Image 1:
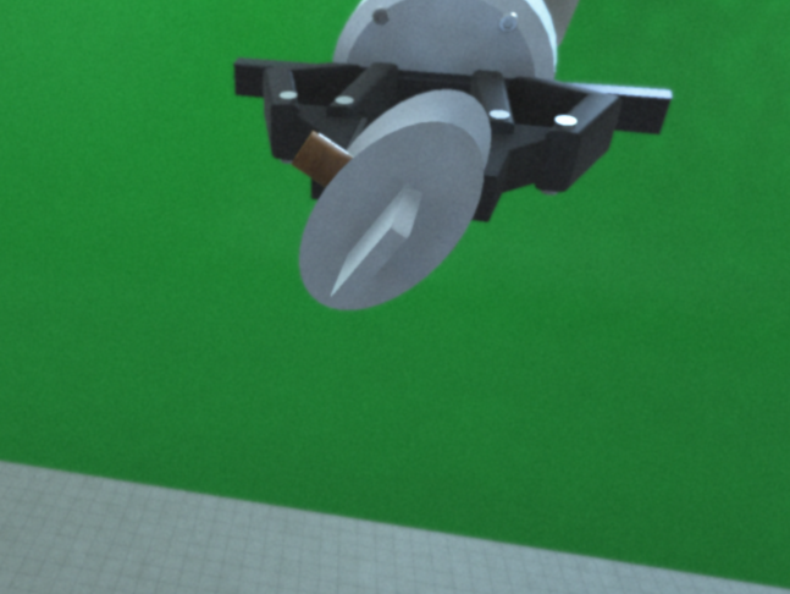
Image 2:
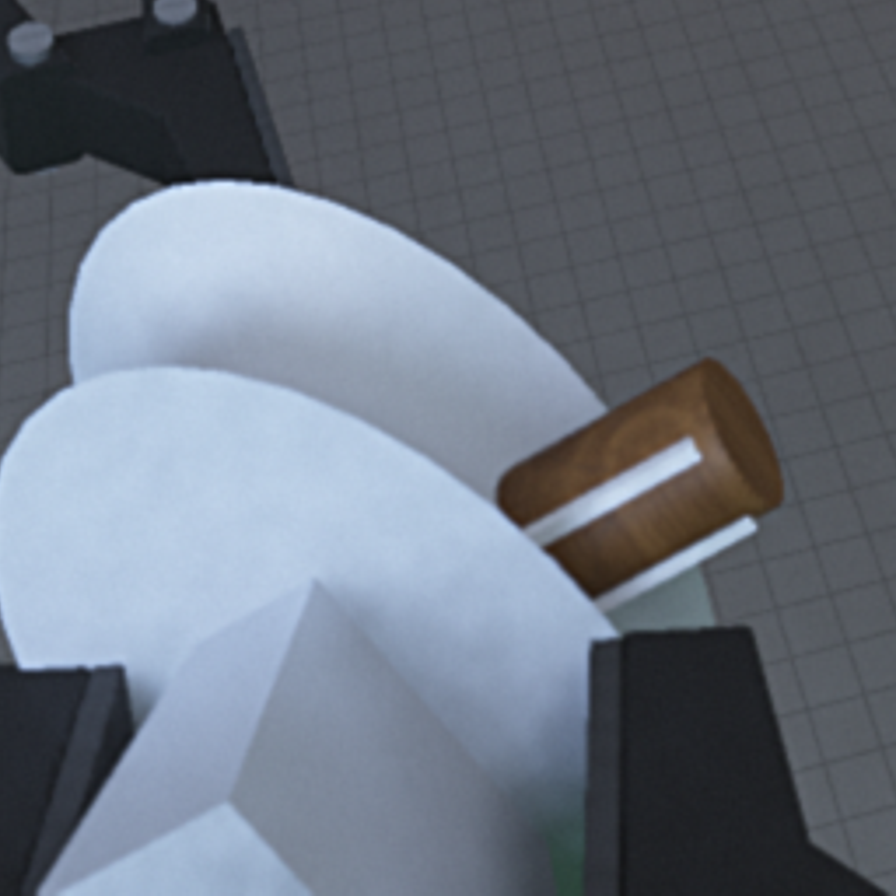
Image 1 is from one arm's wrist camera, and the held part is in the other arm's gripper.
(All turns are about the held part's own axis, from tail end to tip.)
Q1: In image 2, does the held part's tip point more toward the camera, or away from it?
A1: away

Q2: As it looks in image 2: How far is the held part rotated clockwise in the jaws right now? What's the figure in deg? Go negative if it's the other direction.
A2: -30.1
